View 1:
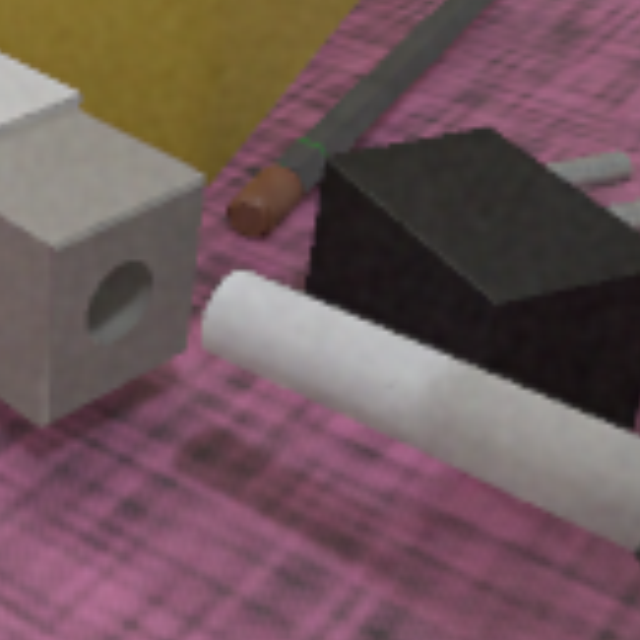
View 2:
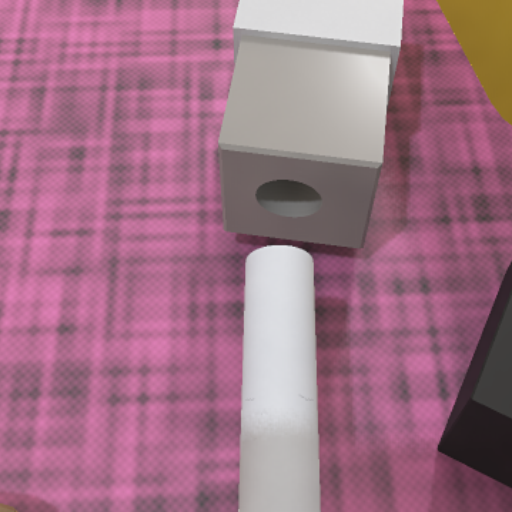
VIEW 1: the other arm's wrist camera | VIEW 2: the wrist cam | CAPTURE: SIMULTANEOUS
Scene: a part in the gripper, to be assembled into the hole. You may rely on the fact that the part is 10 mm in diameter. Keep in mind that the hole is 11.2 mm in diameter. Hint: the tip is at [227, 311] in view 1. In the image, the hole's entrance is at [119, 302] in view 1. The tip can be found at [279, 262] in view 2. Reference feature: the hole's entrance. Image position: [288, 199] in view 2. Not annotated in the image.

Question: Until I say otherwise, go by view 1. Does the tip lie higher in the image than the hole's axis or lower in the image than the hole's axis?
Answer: higher
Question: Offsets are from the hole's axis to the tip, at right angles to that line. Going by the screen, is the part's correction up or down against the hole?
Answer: The correction is down on the screen.
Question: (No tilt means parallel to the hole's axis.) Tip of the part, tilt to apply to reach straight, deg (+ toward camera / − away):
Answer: -5°
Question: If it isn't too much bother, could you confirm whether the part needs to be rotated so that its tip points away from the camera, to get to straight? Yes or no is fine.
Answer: Yes
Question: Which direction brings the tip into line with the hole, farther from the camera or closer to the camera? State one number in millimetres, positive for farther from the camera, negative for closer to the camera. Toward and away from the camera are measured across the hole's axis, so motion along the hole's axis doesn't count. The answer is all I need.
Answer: 4.3
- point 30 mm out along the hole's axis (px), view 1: [319, 425]
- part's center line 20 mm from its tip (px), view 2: [279, 395]
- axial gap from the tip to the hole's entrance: 15.7 mm
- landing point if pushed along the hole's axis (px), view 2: [292, 175]
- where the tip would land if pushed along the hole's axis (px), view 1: [126, 252]
